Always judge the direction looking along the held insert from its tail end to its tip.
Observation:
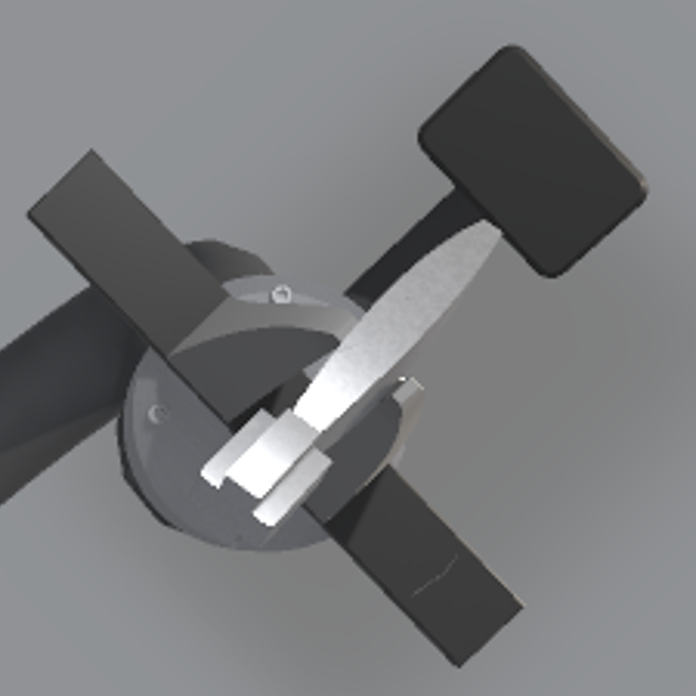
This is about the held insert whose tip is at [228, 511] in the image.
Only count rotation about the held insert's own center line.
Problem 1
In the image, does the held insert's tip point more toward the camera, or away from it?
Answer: toward
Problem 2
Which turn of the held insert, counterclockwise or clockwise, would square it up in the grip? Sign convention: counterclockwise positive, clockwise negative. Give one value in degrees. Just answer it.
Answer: 15
